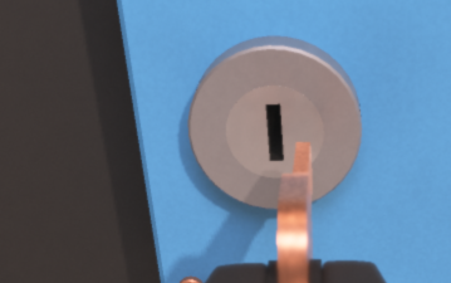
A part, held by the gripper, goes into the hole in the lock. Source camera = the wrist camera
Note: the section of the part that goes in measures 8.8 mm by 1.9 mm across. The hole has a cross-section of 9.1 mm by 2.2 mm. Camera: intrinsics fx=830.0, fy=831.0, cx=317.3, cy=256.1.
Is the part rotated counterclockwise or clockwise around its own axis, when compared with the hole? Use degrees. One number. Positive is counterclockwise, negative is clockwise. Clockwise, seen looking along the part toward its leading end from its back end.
-1
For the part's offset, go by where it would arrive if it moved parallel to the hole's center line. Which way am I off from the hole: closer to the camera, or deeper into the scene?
Deeper into the scene.
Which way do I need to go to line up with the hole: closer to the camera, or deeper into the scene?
Closer to the camera.
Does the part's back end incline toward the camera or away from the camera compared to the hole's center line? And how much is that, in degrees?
Toward, 3 degrees
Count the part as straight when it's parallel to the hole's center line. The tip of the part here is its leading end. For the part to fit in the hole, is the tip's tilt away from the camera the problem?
Yes
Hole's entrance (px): (274, 132)
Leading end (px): (304, 164)
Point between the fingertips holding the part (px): (295, 275)
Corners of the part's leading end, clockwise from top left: (297, 155), (311, 155), (312, 172), (298, 172)
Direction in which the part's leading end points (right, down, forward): [0.02, -0.46, 0.89]
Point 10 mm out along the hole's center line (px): (271, 159)
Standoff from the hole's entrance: 8 mm
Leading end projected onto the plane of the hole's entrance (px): (305, 143)
